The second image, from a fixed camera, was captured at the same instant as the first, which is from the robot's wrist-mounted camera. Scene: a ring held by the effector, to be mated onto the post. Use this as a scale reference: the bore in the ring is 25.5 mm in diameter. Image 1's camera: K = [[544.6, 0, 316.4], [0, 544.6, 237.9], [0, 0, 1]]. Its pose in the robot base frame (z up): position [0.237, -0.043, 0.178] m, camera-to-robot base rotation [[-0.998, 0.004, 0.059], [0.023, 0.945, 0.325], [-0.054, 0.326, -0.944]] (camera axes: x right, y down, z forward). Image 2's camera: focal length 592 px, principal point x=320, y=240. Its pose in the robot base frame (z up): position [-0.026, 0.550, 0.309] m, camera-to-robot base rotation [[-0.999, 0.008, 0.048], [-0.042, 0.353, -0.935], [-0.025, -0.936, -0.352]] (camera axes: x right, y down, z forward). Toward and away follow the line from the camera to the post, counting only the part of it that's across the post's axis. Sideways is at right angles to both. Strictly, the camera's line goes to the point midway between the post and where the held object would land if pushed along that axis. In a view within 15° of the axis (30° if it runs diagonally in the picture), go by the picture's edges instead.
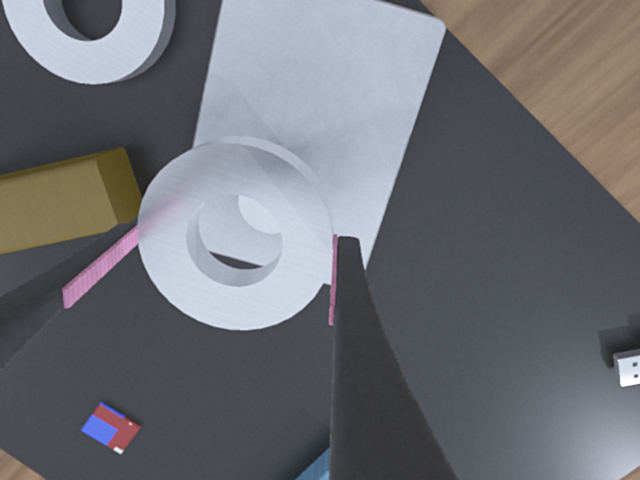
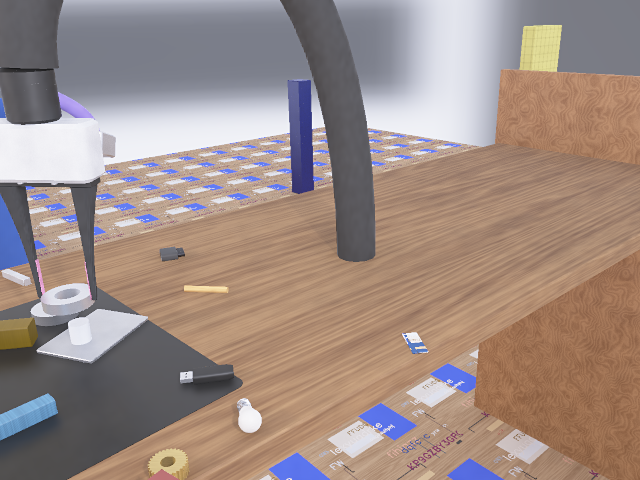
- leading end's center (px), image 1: x=243, y=227
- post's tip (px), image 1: x=271, y=202
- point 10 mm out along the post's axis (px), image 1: x=266, y=211
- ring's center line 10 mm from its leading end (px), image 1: x=235, y=239
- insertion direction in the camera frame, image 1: [0.05, -0.33, 0.94]
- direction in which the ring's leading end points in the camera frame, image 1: [0.07, -0.33, 0.94]
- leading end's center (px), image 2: x=69, y=304
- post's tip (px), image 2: x=78, y=322
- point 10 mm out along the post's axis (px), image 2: x=76, y=313
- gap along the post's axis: 22.0 mm
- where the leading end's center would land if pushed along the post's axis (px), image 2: x=73, y=322
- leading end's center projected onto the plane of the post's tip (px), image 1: x=255, y=206
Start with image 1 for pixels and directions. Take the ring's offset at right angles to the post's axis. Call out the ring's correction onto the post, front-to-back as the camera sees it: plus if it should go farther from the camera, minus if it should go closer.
-3.8 mm
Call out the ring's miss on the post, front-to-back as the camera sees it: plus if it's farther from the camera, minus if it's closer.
+3.8 mm
